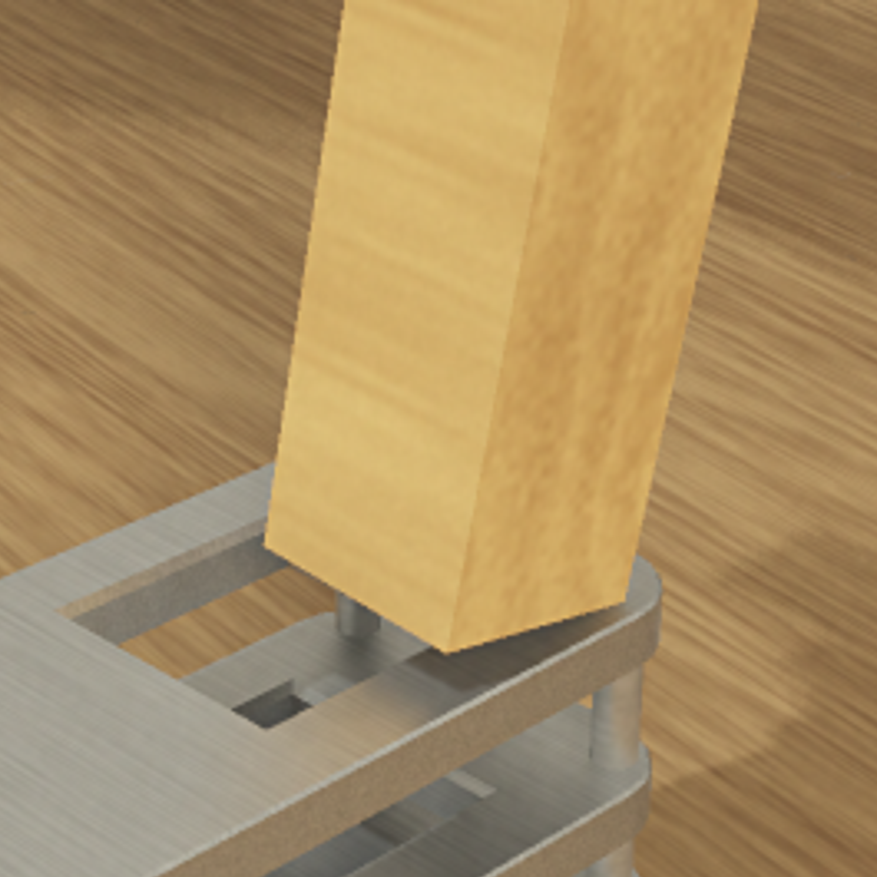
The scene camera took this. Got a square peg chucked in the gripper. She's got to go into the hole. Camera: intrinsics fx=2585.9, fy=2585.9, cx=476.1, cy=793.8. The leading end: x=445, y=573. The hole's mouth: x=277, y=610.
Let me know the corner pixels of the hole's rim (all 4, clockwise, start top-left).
x=68, y=610, x=286, y=513, x=485, y=610, x=267, y=721
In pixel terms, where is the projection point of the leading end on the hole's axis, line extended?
x=276, y=583
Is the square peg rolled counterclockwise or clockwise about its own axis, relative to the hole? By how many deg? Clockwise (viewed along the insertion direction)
Clockwise, 1°
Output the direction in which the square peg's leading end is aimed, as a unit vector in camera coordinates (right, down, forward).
[-0.17, 0.86, 0.47]
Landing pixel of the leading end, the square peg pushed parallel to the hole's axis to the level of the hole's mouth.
x=445, y=601
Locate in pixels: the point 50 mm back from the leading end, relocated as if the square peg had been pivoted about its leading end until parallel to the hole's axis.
x=448, y=51
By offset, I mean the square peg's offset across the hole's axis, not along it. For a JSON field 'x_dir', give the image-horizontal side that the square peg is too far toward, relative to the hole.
right
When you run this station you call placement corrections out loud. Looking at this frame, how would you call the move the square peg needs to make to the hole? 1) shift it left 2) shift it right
1
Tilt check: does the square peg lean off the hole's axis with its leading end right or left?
Left
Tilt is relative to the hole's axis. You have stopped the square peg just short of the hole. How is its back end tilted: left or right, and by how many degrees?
Right, 10°
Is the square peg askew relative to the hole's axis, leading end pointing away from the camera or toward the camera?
Toward
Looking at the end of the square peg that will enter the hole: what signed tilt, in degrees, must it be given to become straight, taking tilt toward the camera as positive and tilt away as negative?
-5°
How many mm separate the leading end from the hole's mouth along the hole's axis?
3 mm
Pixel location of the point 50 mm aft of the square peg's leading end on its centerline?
x=543, y=46
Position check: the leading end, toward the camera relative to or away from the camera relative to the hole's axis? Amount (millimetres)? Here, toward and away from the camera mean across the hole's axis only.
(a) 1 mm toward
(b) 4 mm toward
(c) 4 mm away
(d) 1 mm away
d
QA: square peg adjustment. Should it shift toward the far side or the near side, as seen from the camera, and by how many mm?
Near side, 1 mm
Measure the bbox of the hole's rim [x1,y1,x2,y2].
[68, 513, 485, 721]
